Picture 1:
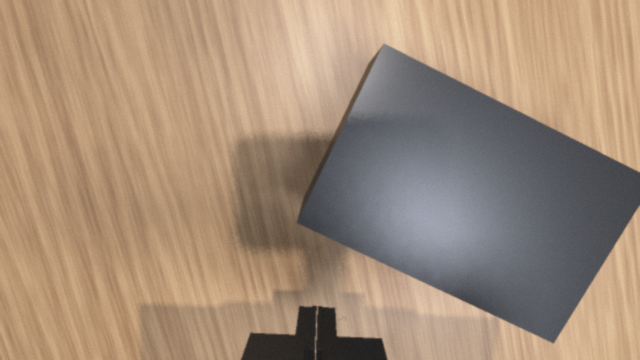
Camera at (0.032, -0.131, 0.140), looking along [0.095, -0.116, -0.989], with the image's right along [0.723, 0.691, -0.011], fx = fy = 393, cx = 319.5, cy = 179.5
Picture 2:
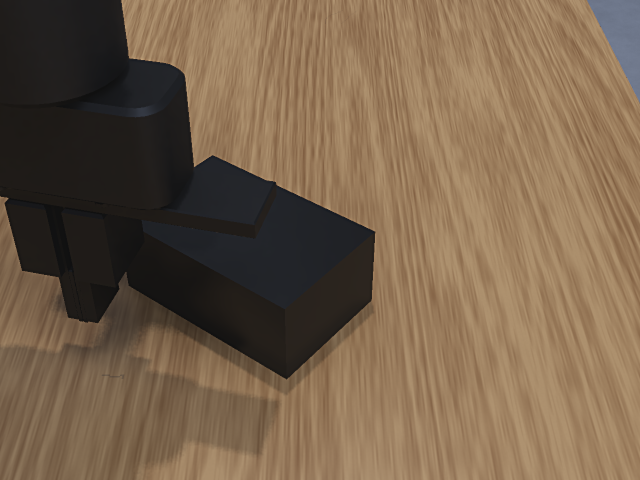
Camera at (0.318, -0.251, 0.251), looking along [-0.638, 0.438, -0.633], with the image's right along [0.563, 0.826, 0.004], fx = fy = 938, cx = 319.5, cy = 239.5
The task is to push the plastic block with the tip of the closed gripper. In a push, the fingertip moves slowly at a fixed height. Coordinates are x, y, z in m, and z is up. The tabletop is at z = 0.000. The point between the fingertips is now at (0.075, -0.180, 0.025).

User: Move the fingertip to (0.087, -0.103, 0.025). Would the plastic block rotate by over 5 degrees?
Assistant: Yes
